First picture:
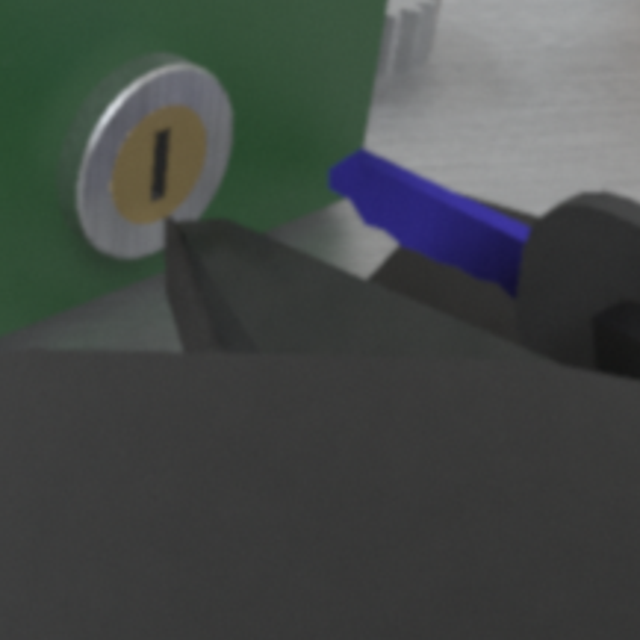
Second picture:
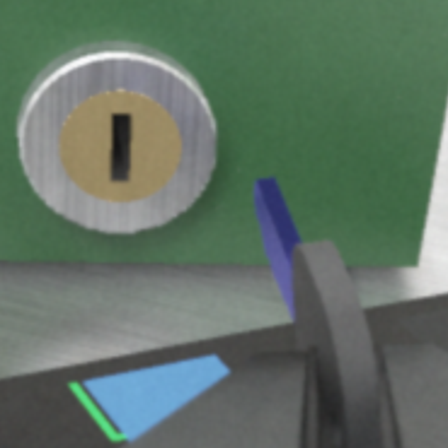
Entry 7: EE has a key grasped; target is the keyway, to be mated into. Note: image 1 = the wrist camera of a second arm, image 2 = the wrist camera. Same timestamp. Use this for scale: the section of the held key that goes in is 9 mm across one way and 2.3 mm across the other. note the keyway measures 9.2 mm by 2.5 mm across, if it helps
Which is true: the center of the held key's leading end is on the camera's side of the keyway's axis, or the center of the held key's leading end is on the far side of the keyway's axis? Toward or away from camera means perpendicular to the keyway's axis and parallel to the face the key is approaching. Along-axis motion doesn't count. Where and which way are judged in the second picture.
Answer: far side
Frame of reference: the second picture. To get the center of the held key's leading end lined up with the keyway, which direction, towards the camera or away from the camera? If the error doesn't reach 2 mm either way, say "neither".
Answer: towards
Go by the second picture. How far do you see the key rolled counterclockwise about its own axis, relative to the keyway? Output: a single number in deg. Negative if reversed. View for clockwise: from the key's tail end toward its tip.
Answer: 10
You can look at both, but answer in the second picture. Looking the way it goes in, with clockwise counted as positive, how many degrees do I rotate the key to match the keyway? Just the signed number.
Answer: +10
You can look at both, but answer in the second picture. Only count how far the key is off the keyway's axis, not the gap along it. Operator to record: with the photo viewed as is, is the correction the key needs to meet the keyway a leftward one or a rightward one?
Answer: Leftward
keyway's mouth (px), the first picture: (160, 165)
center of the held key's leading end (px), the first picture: (336, 174)
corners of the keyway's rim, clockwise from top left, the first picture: (154, 131), (170, 126), (164, 197), (149, 203)
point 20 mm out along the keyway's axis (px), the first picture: (283, 234)
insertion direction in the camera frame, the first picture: [-0.65, -0.45, 0.61]
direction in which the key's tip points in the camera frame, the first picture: [-0.65, -0.45, 0.61]
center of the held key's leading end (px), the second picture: (263, 201)
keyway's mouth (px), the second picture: (120, 148)
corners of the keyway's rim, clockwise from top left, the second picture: (111, 112), (132, 113), (129, 182), (109, 181)
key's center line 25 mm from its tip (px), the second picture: (305, 306)
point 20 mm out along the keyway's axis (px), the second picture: (139, 222)
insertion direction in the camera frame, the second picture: [-0.28, -0.60, 0.75]
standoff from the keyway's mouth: 14 mm
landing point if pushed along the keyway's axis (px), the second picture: (244, 152)
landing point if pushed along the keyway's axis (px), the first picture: (253, 133)
